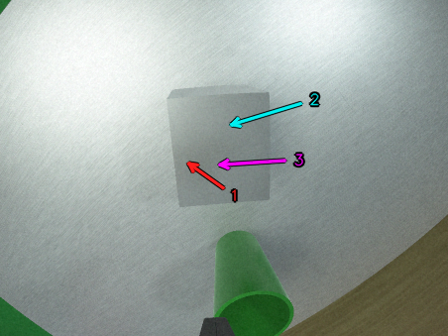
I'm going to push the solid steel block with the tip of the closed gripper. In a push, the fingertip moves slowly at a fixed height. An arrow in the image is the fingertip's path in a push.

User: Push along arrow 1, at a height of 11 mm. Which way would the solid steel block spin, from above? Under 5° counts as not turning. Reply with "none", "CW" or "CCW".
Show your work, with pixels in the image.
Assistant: The push goes from (223, 188) to (189, 163).
In the image, it goes mostly left.
The center of mass is at (216, 136). Projected to the push's height, it's at (212, 128).
The push's line passes below the center of mass.
Pushing left, below the center of mass, turns it clockwise.
Answer: CW
